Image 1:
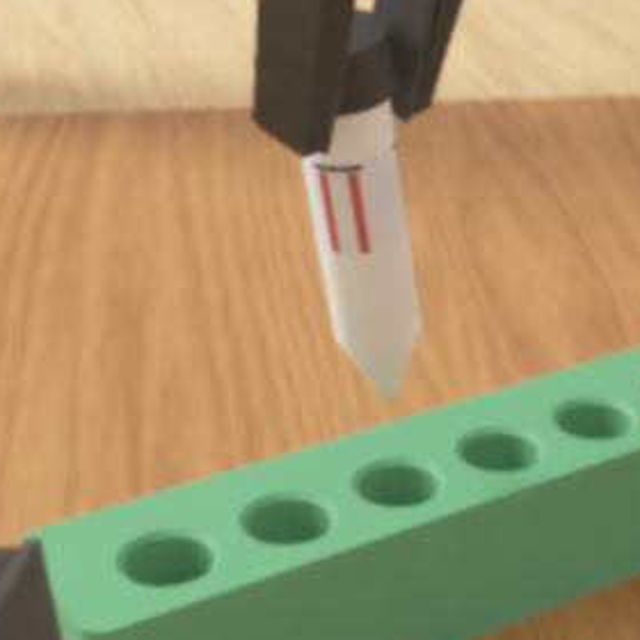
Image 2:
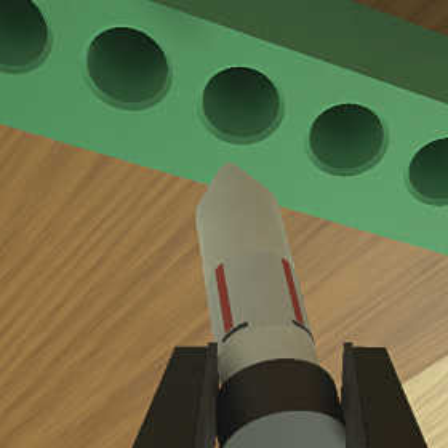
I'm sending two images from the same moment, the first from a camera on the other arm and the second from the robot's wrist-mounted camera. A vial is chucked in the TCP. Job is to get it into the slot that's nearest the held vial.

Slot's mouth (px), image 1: (398, 481)
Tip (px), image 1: (388, 391)
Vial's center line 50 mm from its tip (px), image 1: (346, 134)
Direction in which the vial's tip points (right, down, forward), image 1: [0.04, 0.71, 0.70]
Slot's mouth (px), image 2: (240, 106)
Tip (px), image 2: (228, 171)
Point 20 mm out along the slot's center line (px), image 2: (237, 165)
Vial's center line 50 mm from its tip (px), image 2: (268, 365)
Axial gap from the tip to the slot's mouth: 17.2 mm
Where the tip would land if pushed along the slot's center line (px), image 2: (231, 120)
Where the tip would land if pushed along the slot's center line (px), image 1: (391, 472)
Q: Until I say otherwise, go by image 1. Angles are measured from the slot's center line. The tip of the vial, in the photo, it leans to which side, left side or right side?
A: right
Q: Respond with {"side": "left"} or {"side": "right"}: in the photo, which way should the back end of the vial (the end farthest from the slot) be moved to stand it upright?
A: {"side": "right"}
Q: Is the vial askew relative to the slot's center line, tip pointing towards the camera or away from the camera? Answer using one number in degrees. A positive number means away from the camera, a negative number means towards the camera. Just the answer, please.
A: +7
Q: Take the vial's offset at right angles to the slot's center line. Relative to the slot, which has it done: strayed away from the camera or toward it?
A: away
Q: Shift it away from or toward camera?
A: Toward
